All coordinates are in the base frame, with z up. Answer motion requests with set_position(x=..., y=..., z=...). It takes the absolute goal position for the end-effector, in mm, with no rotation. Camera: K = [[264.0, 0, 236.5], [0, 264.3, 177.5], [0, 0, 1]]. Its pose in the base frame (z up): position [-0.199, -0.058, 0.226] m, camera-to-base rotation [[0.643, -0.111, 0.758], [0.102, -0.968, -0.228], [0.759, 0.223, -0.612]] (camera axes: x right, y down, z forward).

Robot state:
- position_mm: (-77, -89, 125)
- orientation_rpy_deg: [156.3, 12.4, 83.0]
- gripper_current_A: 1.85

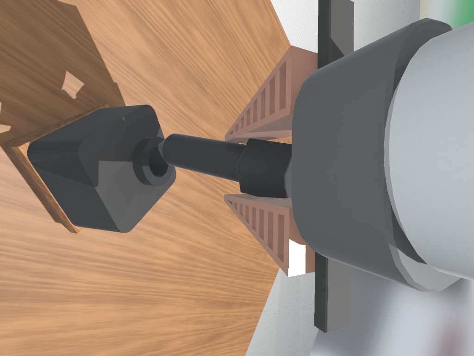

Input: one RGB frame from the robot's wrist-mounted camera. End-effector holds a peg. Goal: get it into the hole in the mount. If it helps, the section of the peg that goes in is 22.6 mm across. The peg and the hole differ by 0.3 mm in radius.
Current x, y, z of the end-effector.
(-77, -89, 125)
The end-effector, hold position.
set_position(x=-77, y=-89, z=125)
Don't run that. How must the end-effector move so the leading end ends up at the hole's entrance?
set_position(x=-75, y=-101, z=121)
